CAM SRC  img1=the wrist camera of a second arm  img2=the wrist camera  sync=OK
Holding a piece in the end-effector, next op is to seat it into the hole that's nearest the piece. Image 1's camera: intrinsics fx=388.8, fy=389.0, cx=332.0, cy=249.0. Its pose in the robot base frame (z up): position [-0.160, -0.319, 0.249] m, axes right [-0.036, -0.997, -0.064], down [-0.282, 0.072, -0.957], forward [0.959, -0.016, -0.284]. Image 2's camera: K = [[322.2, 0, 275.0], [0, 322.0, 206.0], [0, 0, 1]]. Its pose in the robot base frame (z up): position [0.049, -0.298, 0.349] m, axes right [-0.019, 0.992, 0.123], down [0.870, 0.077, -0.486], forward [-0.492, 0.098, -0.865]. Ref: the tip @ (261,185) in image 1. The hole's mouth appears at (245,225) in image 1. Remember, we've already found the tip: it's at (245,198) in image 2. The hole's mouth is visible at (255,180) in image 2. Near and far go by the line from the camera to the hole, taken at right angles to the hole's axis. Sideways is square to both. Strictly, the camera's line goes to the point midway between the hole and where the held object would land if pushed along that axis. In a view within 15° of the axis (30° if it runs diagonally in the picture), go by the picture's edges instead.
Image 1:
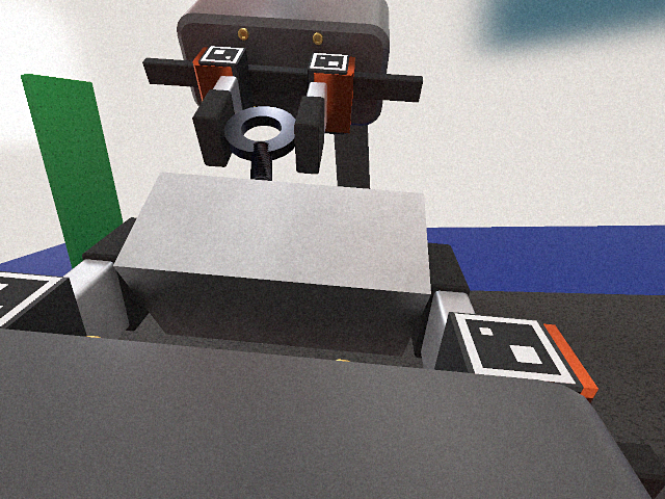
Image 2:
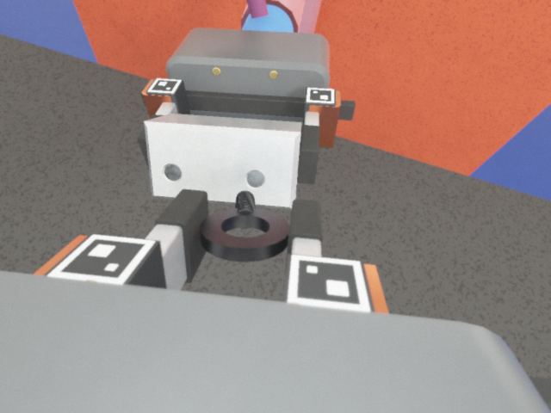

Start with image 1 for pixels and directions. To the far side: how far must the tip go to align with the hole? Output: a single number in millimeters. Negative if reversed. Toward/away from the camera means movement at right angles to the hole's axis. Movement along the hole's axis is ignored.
-1.4
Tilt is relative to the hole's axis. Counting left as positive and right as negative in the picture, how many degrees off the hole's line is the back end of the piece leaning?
10°
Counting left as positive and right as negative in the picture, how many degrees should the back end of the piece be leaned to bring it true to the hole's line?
-10°
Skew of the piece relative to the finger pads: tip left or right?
Right
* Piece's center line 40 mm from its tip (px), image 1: (262,117)
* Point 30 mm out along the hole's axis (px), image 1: (263,162)
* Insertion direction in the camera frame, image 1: [-0.09, 0.80, -0.59]
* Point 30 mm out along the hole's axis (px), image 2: (243,204)
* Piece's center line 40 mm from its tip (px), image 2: (245,248)
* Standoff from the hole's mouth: 20.2 mm
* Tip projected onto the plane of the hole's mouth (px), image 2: (253,183)
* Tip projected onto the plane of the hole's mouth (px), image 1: (249,228)
